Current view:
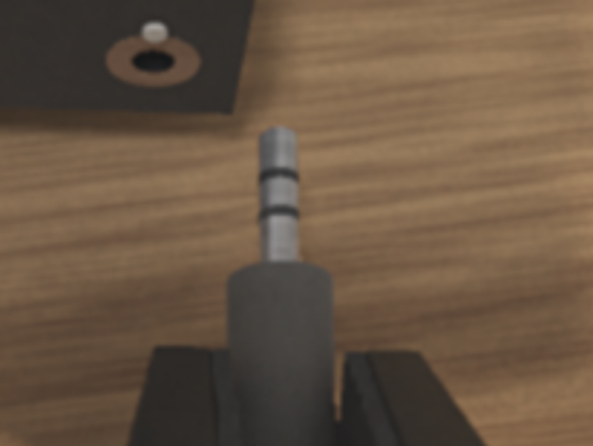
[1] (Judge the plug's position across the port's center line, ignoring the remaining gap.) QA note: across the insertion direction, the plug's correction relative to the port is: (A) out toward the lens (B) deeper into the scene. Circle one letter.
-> A

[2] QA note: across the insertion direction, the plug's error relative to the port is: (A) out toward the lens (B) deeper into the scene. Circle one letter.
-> B

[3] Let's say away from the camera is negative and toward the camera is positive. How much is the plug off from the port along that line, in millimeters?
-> -1.0 mm

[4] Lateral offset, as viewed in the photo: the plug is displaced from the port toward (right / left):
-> Right

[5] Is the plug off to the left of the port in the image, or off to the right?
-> It's off to the right.

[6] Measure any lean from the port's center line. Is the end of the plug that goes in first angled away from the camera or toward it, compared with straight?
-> away
